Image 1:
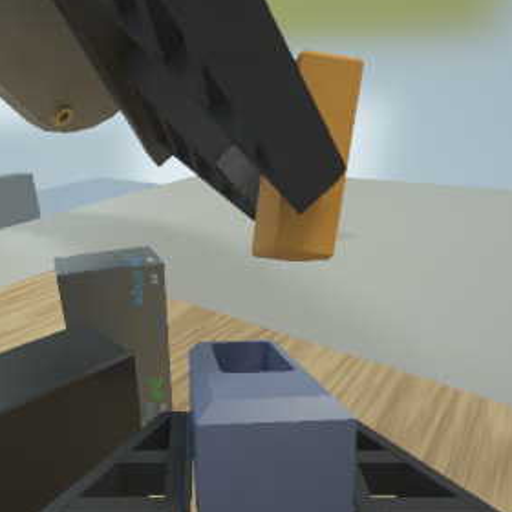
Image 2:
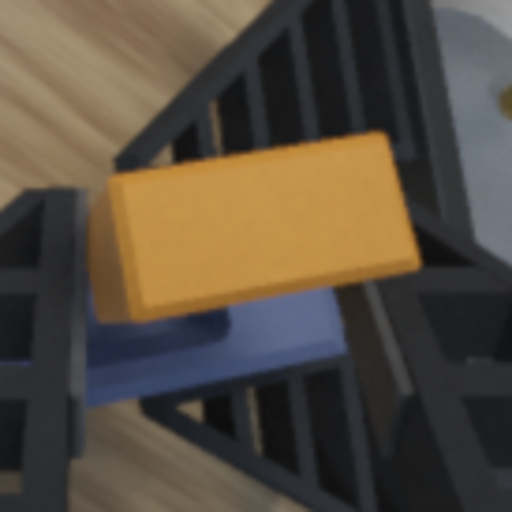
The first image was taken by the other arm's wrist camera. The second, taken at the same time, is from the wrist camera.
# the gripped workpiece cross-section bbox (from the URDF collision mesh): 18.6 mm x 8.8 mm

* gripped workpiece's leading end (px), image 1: (286, 258)
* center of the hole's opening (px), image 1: (247, 355)
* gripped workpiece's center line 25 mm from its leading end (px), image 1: (310, 94)
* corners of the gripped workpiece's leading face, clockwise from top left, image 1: (253, 257), (275, 253), (328, 260), (295, 262)
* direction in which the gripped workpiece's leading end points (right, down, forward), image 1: [-0.12, 0.98, 0.14]
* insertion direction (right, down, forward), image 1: [0.02, 0.98, 0.18]
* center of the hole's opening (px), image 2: (129, 302)
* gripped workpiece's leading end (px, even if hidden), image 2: (188, 252)
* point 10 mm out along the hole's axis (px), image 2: (148, 314)
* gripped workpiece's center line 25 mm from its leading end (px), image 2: (260, 224)
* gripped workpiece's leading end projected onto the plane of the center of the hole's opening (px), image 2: (151, 243)
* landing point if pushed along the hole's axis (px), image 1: (284, 358)
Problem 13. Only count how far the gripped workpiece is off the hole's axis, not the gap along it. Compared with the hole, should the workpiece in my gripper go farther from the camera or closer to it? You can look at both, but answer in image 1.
It should go farther from the camera.
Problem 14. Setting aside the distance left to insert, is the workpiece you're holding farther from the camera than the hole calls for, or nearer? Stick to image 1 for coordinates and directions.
Nearer
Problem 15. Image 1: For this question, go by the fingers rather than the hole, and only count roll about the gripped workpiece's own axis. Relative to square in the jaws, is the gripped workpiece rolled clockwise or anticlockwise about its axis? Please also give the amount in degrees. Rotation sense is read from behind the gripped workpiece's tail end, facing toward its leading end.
anticlockwise, 10 degrees
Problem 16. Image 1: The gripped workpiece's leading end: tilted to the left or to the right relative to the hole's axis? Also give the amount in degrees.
left, 7 degrees
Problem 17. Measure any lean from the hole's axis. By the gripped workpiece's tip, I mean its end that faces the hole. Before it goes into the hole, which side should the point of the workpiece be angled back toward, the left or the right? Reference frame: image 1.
It should be angled back toward the right.
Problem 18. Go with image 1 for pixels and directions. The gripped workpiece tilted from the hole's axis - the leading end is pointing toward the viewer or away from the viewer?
toward
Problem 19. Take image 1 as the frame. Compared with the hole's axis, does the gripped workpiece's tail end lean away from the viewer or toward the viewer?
away
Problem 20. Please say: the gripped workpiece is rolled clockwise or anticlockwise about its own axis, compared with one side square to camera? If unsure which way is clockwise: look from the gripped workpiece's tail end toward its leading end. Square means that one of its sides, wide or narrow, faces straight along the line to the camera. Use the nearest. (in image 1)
anticlockwise
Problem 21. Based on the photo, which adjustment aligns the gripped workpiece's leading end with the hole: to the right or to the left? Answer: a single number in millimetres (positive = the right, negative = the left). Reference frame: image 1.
-6.2
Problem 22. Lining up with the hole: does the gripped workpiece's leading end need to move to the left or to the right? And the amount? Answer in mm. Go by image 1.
left, 6.2 mm
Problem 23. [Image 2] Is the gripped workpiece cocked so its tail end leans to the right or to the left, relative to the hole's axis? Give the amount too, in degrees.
left, 4 degrees
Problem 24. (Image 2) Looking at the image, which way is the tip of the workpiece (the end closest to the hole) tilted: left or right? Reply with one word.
right
